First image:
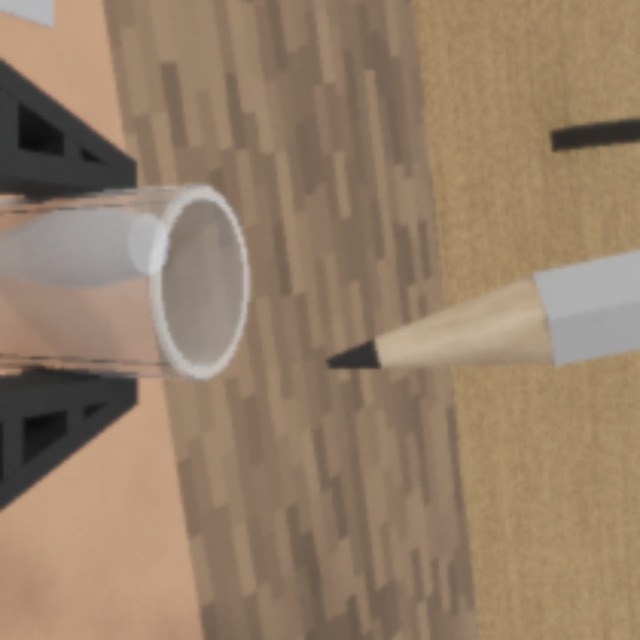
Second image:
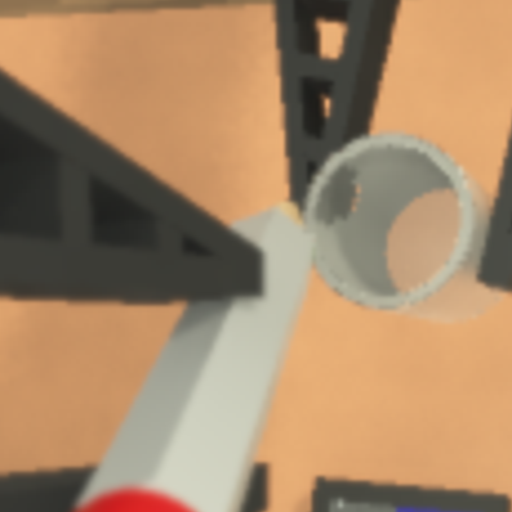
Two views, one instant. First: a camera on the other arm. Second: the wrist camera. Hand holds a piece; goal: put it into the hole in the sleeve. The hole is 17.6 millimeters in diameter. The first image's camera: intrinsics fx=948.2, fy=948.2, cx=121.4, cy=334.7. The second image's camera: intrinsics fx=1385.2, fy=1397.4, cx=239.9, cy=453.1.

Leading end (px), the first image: (327, 363)
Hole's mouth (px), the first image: (205, 283)
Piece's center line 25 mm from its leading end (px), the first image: (602, 306)
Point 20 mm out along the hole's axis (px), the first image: (395, 281)
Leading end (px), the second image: (290, 203)
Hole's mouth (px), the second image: (386, 221)
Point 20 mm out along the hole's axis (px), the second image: (346, 201)
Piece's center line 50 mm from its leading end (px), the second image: (221, 369)
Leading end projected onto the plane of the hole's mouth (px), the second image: (320, 215)
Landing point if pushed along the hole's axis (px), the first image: (210, 358)
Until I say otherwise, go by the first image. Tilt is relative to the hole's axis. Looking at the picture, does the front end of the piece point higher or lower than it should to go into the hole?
lower
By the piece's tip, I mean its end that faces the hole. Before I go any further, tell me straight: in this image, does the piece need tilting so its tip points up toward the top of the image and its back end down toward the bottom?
Yes
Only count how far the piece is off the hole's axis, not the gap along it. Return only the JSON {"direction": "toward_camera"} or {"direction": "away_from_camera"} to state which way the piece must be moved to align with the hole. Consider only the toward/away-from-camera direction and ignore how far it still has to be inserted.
{"direction": "toward_camera"}
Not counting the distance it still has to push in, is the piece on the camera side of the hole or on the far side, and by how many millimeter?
On the far side, 1.3 mm.
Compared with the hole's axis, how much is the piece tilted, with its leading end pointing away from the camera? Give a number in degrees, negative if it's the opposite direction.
-19
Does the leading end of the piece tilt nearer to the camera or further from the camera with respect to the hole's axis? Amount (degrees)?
Nearer, 19°
